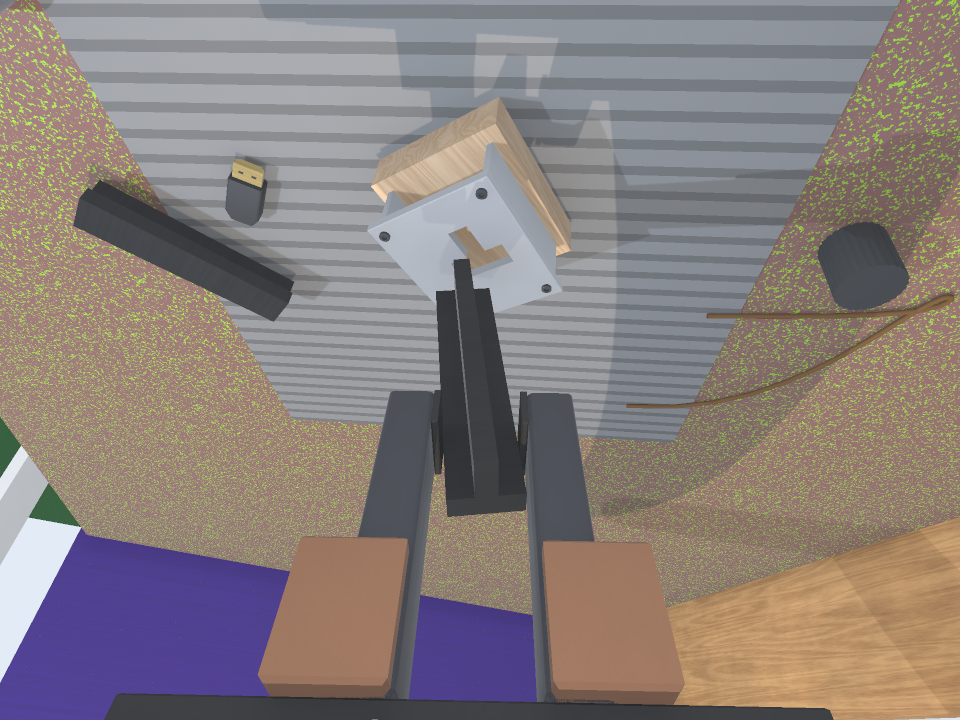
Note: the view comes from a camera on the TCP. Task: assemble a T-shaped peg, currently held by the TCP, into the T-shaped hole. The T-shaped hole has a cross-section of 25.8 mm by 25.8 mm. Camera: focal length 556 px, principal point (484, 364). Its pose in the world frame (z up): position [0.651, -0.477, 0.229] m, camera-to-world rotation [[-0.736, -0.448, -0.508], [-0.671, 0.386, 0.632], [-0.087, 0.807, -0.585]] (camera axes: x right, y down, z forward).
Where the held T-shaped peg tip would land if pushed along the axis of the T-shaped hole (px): (465, 261)
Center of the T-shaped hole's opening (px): (473, 251)
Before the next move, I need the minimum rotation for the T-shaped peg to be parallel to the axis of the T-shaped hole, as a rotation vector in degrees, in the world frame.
[-17, -2, 0]
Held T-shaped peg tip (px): (462, 282)
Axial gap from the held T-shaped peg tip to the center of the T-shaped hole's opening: 13.4 mm
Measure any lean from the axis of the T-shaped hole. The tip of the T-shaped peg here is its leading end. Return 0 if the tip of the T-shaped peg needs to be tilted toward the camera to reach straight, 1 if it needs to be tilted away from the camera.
0
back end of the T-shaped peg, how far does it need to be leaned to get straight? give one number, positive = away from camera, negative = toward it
+15°
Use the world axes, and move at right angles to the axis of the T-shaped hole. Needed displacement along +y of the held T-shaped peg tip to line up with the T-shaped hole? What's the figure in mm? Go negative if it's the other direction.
-6.8
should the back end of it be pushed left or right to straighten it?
left
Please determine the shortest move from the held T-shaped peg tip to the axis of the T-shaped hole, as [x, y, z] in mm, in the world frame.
[1.6, -6.8, 0.0]
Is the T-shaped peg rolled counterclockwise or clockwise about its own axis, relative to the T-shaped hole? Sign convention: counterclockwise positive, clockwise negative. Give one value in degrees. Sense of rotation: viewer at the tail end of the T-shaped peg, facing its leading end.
-30
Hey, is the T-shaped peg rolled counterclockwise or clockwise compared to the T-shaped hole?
Clockwise
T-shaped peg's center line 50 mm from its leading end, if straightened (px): (447, 379)
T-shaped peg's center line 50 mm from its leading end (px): (471, 357)
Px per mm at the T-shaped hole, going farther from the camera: 1.7
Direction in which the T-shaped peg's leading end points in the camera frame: [-0.09, -0.65, 0.76]
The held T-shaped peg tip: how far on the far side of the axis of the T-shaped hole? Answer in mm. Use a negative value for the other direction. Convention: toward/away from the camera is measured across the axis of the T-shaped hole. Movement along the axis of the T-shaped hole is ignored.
6.5
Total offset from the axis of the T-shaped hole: 7.0 mm
